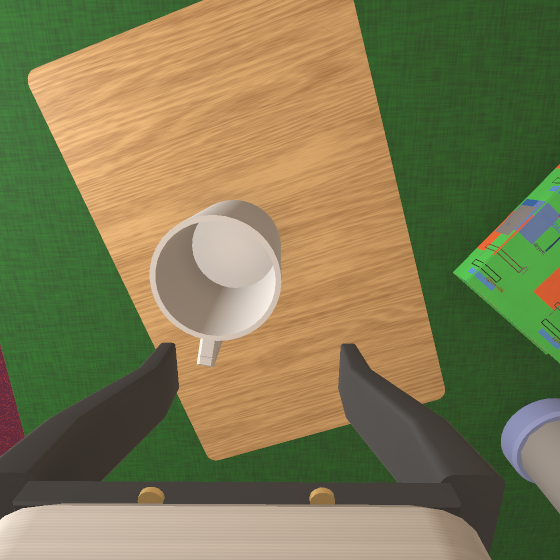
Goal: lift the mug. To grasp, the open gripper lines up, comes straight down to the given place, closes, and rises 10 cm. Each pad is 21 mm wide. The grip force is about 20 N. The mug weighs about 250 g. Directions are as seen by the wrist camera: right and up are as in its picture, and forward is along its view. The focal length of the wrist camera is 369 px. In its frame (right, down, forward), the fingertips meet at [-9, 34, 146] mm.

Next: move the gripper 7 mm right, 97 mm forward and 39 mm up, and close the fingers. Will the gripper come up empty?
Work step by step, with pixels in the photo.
Open fingertips: [229, 272] and [326, 272]
Their height above the table: 83 mm
Way in: clear.
The fingers overlap it by 19 mm from their tips.
Width at the pads: 4 mm
Once gripped, the pads press on it about 5° from head-on.
Weight: about 250 g
Center of mass: [227, 266], 40 mm horizontally from the middle of where it's gripped
The pads can hold that.
Answer: No.

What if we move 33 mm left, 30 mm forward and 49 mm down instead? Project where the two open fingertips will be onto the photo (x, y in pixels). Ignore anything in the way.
[125, 454] and [259, 455]

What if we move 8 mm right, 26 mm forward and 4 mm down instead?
[209, 362] and [347, 362]

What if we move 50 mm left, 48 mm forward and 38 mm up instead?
[107, 272] and [229, 273]

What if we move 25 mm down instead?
[177, 429] and [339, 430]
